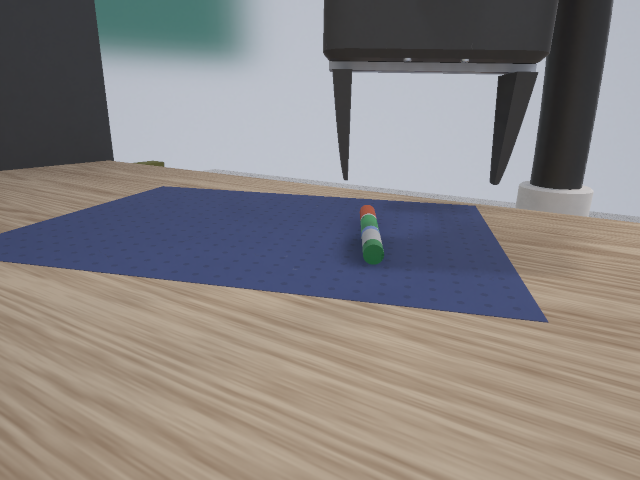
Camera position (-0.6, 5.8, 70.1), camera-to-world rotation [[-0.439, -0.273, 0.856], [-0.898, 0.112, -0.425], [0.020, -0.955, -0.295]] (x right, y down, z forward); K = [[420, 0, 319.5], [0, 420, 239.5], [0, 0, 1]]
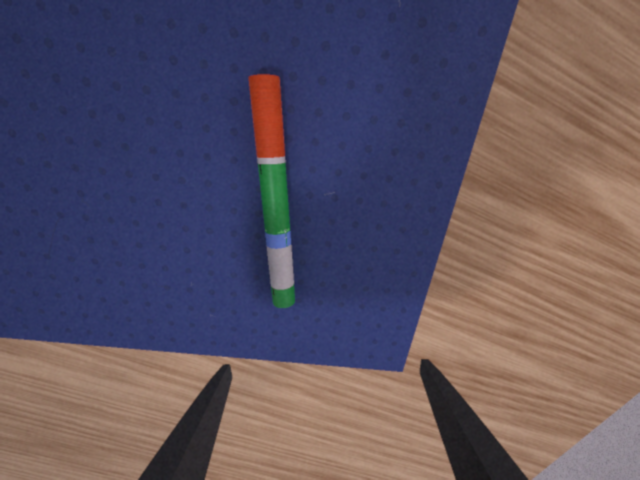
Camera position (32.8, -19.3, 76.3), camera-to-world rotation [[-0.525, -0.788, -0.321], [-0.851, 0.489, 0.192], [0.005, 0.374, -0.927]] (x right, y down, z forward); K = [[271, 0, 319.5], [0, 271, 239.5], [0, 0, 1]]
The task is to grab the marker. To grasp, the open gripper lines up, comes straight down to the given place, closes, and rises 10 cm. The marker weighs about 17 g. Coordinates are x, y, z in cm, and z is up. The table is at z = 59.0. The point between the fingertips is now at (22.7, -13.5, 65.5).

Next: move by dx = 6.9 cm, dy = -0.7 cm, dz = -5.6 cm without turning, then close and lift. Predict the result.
It's held firmly, and lifts cleanly.
